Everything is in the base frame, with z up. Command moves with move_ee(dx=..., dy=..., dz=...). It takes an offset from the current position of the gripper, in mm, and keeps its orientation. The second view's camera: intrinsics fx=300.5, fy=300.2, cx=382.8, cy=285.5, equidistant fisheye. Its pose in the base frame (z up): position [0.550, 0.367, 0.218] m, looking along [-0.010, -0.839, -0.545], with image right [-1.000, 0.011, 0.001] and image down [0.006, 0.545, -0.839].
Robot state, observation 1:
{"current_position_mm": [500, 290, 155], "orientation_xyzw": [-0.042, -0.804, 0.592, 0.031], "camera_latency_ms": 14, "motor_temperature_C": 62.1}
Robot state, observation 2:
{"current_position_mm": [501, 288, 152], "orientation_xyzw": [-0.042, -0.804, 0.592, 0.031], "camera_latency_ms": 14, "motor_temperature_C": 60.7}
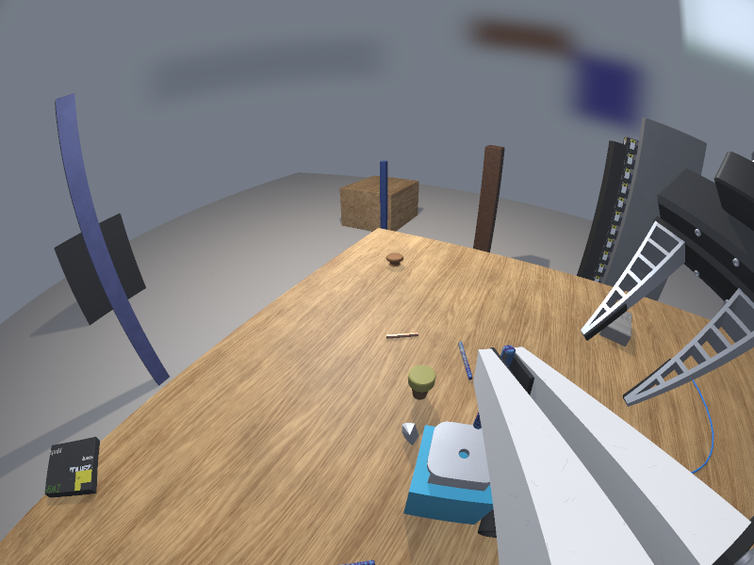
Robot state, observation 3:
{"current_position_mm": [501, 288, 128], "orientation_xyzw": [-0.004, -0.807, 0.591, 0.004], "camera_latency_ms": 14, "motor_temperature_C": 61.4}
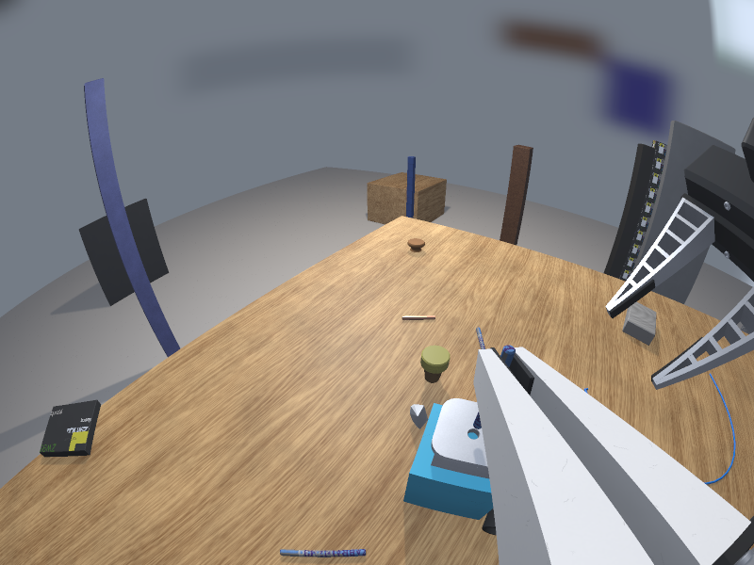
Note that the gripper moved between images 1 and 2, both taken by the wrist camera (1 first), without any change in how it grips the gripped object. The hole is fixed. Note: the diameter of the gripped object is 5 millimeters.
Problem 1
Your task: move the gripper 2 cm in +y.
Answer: move_ee(dx=0, dy=20, dz=0)

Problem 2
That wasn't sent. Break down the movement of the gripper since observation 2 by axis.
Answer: [0, 0, -24]

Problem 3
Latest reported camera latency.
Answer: 14 ms
